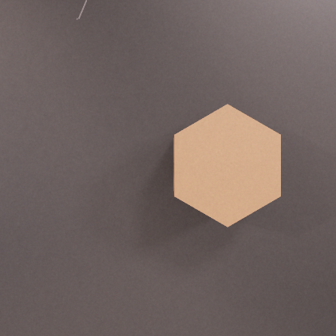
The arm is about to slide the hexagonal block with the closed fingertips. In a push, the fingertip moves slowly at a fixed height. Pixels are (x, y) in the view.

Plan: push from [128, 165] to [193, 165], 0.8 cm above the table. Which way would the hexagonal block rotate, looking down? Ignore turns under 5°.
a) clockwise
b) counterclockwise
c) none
c
